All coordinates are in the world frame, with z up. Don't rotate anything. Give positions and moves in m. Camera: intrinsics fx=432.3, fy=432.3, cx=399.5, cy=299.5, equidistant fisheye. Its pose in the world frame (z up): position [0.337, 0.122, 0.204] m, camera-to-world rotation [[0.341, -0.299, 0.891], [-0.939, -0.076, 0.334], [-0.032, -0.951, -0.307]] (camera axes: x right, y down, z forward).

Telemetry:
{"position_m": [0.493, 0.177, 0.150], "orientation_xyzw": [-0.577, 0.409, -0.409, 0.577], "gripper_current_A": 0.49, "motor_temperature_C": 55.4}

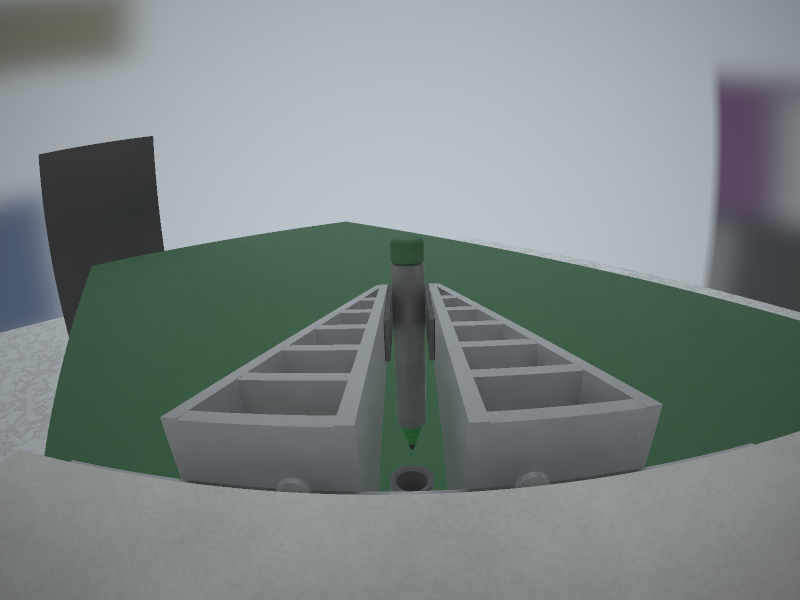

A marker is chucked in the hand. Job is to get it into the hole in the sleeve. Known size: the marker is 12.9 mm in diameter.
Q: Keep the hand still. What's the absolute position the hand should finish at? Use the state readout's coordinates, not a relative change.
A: [0.493, 0.177, 0.150]

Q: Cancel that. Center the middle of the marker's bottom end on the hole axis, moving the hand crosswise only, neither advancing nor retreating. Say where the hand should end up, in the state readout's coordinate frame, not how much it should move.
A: [0.493, 0.177, 0.150]
